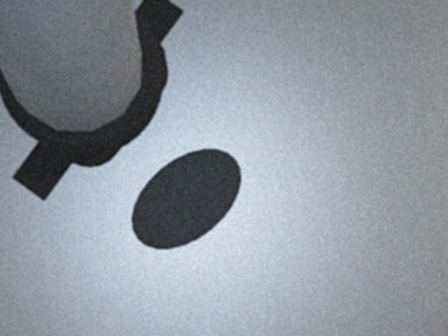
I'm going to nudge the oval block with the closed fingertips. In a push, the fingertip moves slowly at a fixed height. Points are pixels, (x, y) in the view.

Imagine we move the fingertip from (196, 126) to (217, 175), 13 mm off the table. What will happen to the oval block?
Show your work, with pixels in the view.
In the view, it goes mostly down.
The center of mass is at (186, 199).
The push's line passes right of the center of mass.
Pushing down, right of the center of mass, turns it clockwise.
Answer: It slides, and turns clockwise by about 30° (seen from above).
